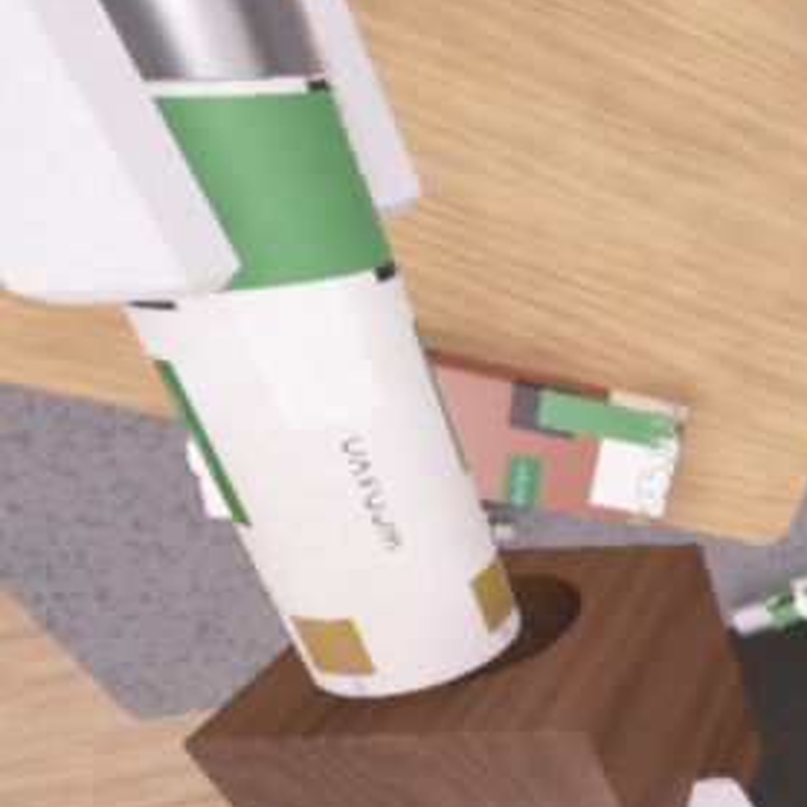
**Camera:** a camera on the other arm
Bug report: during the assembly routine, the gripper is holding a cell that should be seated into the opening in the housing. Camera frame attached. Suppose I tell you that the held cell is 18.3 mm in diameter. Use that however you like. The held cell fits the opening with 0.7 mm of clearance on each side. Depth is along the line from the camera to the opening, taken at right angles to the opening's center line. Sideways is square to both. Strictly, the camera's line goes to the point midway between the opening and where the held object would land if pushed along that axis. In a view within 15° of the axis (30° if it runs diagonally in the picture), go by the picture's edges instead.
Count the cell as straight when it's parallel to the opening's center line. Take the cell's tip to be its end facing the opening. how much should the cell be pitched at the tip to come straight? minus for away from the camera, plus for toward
-2°

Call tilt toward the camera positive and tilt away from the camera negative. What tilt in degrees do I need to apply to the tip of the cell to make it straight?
-2°

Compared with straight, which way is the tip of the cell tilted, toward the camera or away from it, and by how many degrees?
Toward the camera, 2°

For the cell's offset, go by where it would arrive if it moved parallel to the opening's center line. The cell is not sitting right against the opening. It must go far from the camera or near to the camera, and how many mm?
Far from the camera, by 1 mm.

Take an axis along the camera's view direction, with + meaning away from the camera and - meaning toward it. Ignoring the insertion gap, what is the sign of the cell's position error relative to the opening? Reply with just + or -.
-

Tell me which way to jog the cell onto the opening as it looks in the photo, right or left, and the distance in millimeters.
Right, 6 millimeters

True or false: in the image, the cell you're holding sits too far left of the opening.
True

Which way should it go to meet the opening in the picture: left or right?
Right

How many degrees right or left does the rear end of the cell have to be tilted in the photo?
5° left.

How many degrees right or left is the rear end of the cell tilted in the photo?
5° right.
